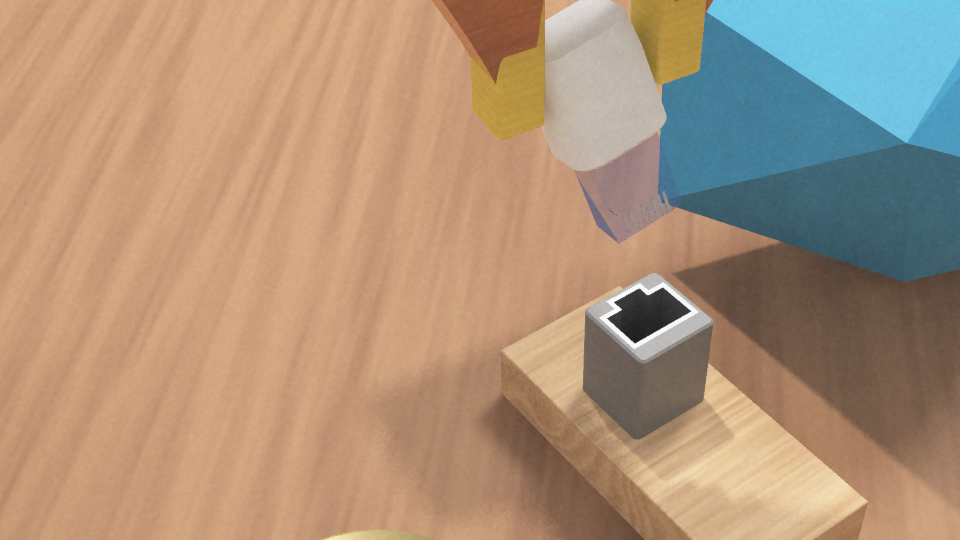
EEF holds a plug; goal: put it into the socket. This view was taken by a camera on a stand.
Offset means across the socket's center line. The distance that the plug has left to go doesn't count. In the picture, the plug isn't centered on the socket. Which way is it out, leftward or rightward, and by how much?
Leftward, 2.6 mm

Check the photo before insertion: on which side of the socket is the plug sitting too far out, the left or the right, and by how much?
The left, 2.6 mm

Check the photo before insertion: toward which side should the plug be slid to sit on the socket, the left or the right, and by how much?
The right, 2.6 mm

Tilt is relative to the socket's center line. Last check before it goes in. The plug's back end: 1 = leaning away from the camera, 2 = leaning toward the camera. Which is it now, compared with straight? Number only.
1

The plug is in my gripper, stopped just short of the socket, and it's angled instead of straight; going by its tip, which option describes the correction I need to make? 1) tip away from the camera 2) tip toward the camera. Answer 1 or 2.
1

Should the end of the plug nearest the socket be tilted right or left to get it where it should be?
left

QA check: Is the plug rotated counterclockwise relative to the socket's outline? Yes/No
No

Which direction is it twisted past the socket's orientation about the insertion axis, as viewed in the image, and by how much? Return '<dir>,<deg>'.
clockwise,8

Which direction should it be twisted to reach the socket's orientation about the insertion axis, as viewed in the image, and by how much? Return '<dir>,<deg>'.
counterclockwise,8

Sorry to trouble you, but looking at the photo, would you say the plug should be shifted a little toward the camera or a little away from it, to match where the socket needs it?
away
